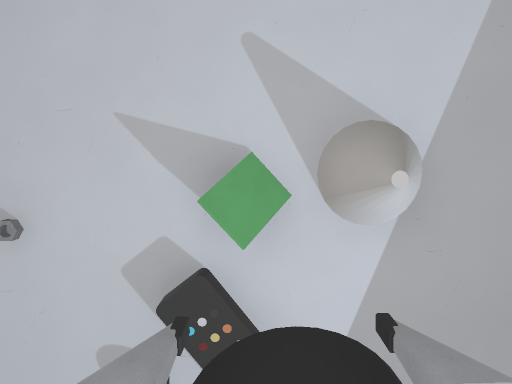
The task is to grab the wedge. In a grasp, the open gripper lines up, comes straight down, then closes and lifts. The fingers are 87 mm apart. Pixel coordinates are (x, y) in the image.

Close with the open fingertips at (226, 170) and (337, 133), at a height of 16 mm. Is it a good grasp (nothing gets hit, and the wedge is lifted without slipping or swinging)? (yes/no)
no
